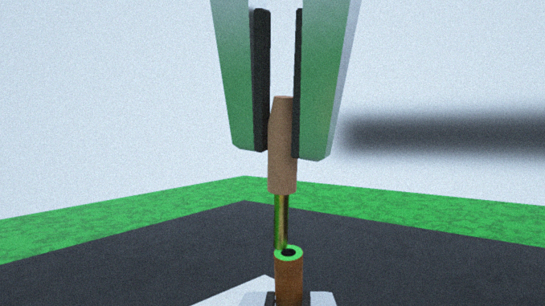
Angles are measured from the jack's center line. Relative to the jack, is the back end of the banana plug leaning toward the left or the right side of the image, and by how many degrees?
Toward the right side, 2 degrees
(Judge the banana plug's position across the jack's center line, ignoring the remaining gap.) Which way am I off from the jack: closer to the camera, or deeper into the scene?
Deeper into the scene.
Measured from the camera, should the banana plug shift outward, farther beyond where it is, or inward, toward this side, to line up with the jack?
Inward
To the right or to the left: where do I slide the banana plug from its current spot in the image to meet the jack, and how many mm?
To the right, 2.3 mm
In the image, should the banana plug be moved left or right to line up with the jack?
Right
